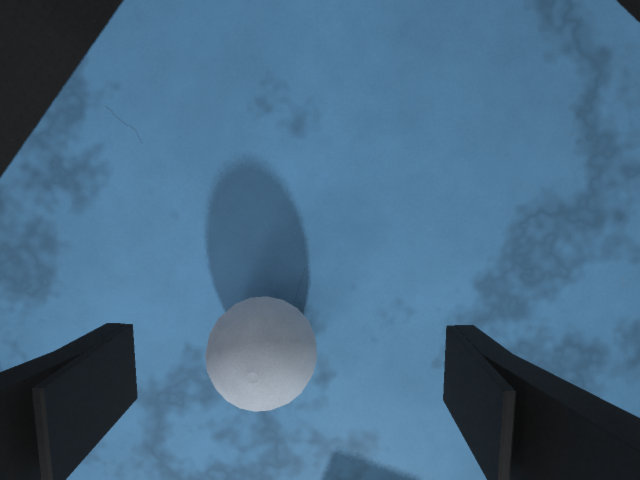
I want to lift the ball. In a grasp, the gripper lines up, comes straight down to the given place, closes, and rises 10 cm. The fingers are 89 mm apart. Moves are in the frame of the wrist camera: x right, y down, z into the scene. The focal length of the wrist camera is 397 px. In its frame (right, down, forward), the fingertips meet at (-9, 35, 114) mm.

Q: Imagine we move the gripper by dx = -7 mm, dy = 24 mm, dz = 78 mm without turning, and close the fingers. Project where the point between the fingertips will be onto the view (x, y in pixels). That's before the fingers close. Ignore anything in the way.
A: (287, 362)

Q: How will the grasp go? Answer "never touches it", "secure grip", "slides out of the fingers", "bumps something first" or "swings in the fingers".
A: secure grip
